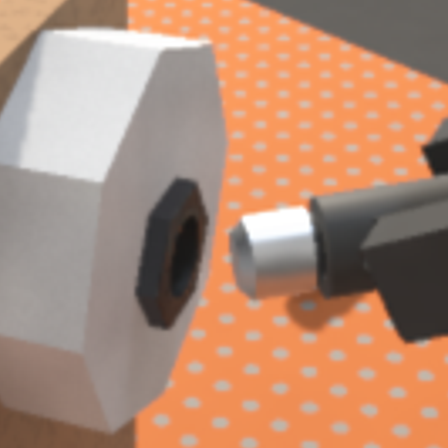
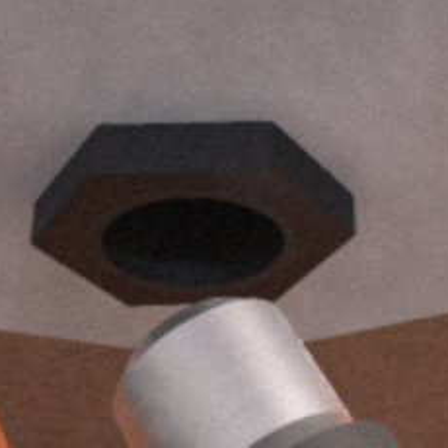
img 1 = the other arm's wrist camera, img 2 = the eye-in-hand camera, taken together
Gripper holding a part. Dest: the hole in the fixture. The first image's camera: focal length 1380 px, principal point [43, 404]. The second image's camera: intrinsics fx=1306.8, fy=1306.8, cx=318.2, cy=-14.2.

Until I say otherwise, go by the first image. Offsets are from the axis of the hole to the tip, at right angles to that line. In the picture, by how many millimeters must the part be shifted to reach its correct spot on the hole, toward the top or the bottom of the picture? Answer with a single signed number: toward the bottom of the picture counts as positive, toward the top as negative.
+1 mm

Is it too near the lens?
Yes

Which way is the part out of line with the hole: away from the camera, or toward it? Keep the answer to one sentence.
It is out of line toward the camera.

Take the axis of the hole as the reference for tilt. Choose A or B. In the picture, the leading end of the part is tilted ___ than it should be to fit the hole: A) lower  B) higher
A

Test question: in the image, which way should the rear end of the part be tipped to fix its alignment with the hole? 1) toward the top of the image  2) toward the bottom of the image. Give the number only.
2

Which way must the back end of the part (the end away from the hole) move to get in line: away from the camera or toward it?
Toward it
